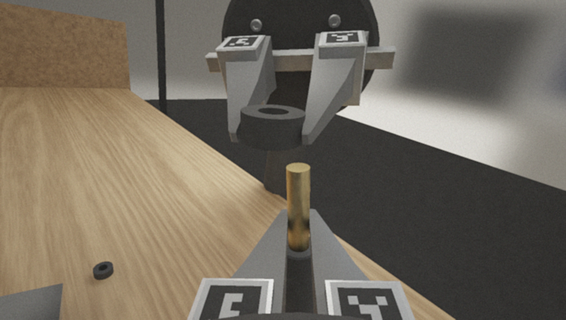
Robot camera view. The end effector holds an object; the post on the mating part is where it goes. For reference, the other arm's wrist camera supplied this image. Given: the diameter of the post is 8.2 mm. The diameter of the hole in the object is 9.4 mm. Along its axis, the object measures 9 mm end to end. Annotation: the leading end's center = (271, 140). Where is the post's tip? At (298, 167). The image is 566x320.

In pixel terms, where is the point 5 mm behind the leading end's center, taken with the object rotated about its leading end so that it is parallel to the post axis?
(271, 124)
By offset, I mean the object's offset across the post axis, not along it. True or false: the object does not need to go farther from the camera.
False
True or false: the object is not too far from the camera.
True
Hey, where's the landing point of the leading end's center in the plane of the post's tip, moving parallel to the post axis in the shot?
(273, 173)
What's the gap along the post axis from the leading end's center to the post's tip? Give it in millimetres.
11.5 mm
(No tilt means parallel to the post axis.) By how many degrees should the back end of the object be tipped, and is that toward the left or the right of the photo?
5°, toward the left.
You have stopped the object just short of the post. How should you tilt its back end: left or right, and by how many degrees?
Left, 5°
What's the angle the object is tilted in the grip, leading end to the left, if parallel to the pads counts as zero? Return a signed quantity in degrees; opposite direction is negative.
6
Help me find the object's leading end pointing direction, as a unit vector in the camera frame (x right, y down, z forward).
[-0.06, 0.92, 0.38]
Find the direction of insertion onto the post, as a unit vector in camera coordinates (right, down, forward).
[0.03, 0.93, 0.37]
